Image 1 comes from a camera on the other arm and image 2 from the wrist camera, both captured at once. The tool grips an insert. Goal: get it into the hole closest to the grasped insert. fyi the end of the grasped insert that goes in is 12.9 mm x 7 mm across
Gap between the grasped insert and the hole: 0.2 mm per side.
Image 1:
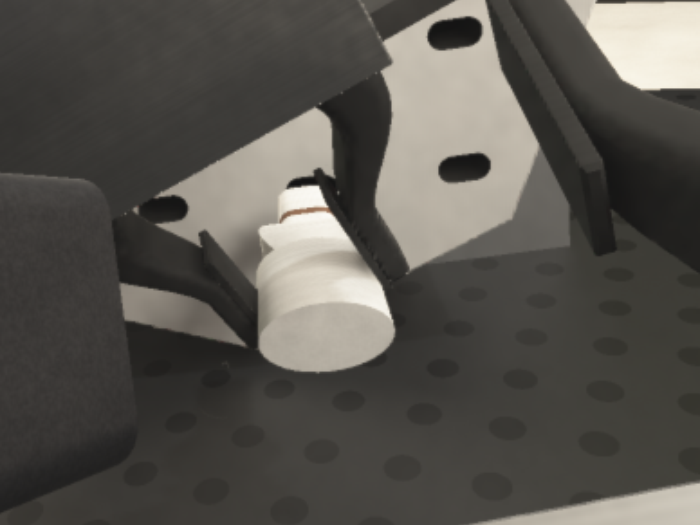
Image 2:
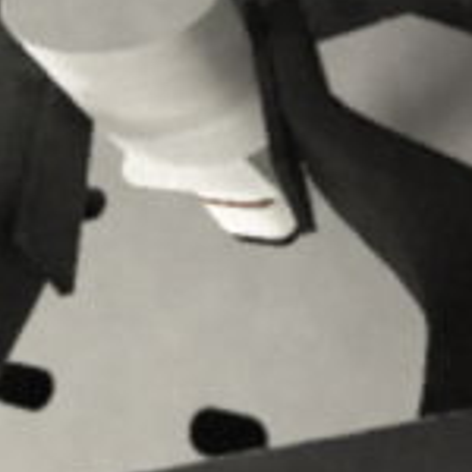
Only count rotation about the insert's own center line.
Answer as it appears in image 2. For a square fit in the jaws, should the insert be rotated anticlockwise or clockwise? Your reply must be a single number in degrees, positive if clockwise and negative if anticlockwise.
-21.9

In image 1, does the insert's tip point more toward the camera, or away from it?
away

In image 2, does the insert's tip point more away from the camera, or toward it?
away
